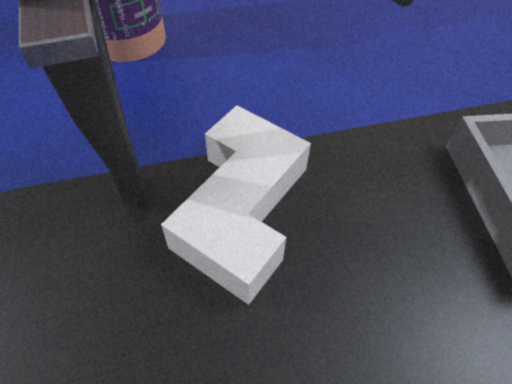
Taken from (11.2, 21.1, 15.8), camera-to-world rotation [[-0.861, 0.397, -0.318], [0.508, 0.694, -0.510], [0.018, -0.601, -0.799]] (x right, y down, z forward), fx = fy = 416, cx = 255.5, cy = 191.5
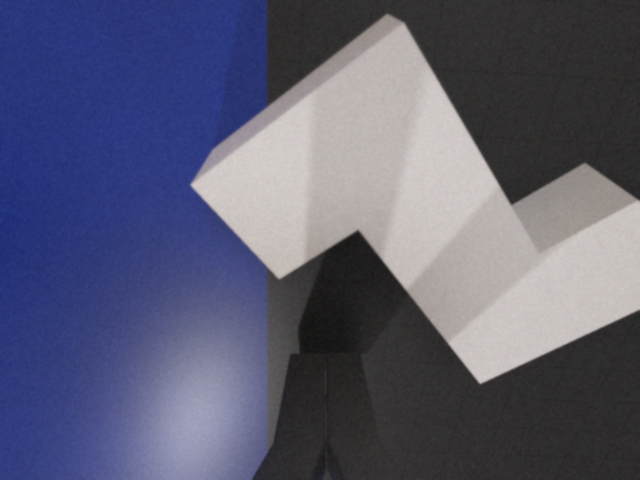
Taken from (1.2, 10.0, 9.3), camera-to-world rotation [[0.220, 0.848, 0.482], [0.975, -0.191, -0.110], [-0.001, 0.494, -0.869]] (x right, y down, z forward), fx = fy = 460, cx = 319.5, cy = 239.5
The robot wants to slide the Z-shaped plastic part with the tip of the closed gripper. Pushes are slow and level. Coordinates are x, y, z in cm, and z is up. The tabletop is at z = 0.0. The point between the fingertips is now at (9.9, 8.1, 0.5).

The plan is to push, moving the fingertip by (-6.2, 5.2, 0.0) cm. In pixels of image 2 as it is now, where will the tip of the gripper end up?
(527, 82)

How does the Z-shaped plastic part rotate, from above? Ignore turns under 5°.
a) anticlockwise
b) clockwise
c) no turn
a
